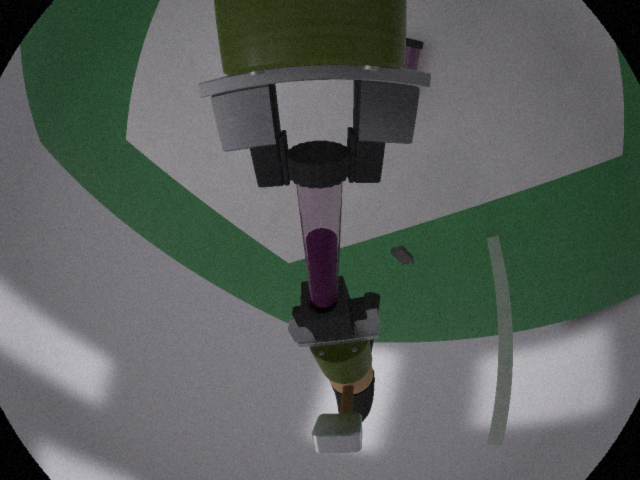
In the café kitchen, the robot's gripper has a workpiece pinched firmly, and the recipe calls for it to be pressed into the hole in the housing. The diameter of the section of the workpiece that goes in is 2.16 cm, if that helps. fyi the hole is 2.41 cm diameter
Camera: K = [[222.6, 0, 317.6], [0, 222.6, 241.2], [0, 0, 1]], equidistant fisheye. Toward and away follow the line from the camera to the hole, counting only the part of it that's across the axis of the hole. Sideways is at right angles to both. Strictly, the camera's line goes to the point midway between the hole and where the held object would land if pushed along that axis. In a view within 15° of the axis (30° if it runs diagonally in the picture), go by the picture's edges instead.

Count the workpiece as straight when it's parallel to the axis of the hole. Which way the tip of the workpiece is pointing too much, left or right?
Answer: It points too much to the left.
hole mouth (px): (323, 299)
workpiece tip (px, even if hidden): (323, 296)
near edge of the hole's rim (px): (329, 310)
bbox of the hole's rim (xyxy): [309, 286, 337, 312]
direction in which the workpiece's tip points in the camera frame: [0.04, 0.69, 0.72]
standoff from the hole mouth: 5.9 mm
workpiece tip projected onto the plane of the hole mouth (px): (325, 299)
